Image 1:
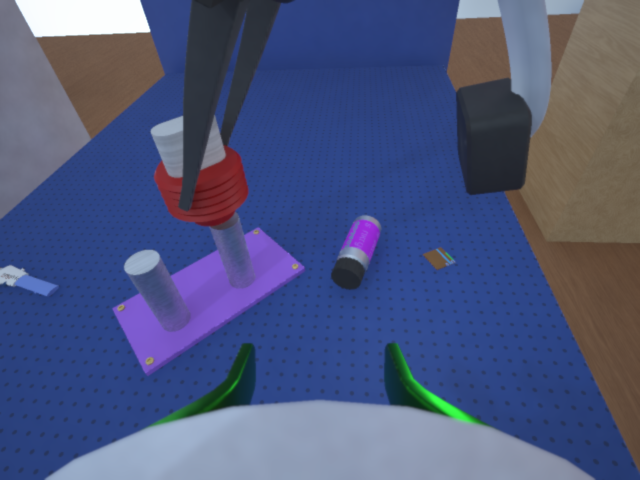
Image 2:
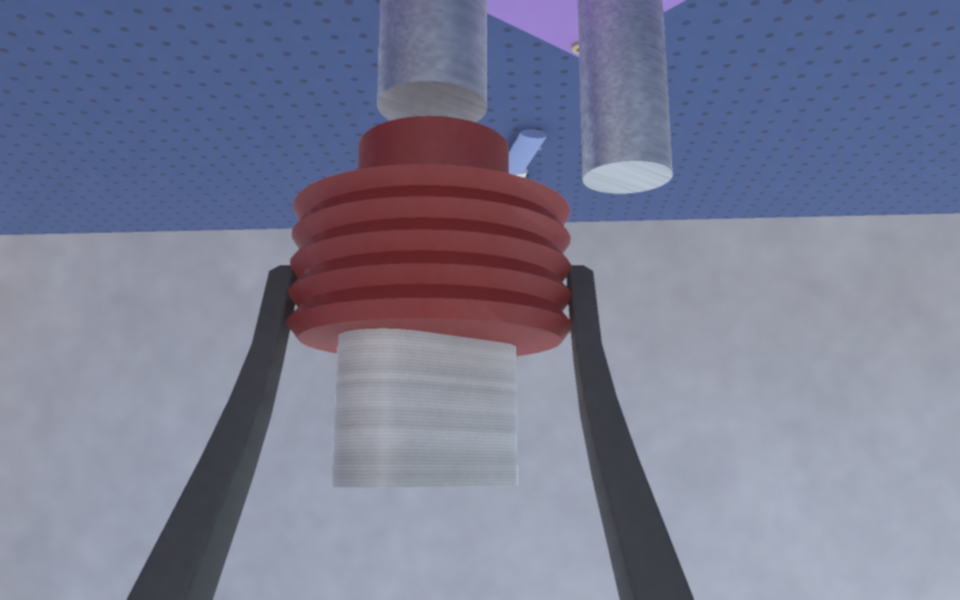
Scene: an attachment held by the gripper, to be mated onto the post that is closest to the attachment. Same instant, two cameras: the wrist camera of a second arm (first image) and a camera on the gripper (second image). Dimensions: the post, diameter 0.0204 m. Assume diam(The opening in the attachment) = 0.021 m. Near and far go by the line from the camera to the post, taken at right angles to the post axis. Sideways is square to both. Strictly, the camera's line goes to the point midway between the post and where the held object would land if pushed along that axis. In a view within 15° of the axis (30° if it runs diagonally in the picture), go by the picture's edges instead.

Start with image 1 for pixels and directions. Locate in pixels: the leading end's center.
[214, 212]
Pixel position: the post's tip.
[223, 219]
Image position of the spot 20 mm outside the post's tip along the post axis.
[215, 195]
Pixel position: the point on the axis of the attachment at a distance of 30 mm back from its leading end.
[200, 173]
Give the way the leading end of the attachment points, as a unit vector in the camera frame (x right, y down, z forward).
[0.06, 0.72, 0.69]
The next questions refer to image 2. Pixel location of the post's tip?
[432, 107]
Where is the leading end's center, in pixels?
[434, 148]
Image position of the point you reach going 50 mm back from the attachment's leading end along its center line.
[430, 413]
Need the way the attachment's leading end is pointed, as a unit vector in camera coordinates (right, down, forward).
[0.00, -0.98, 0.22]
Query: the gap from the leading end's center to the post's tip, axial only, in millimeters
5.9 mm
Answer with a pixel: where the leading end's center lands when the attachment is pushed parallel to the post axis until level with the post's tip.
[434, 119]
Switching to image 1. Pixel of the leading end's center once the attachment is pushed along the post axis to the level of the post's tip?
[216, 219]
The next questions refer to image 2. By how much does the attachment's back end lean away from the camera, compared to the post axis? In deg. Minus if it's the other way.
0
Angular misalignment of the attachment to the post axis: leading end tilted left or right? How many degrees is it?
0 deg
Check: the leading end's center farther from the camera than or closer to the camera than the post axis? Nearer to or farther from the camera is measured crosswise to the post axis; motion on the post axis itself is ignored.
Farther
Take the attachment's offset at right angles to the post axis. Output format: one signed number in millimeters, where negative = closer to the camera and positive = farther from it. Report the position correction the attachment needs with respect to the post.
-5.1
